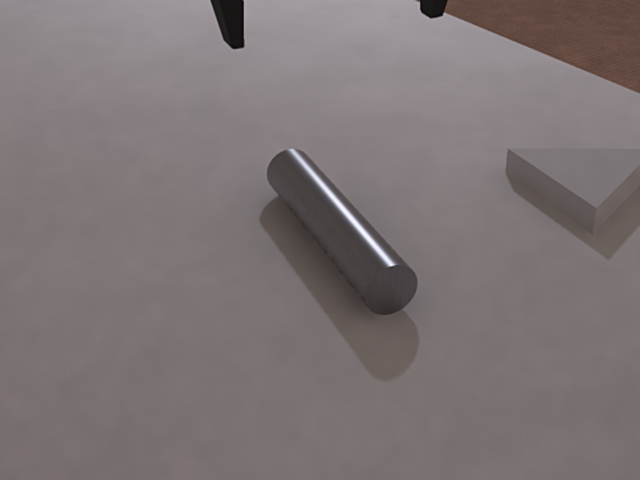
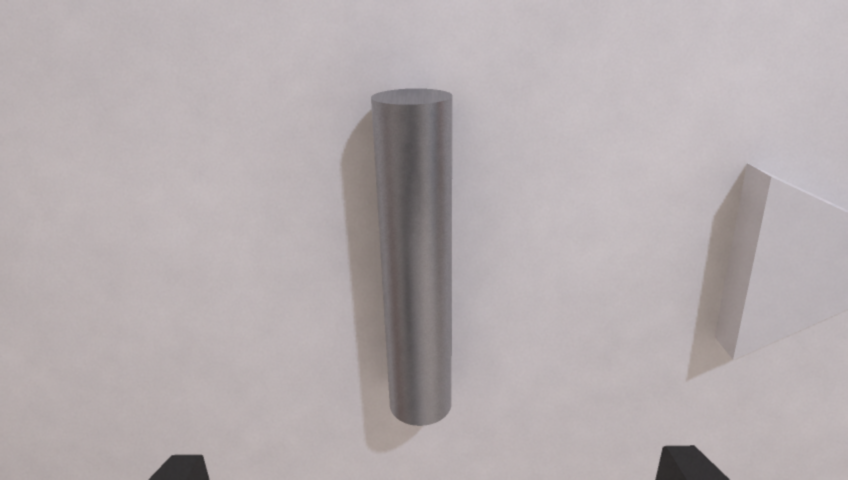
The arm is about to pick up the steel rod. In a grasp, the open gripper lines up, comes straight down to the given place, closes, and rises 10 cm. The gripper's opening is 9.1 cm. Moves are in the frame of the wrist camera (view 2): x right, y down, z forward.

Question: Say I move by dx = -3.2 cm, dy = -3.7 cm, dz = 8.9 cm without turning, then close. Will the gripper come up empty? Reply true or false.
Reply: false
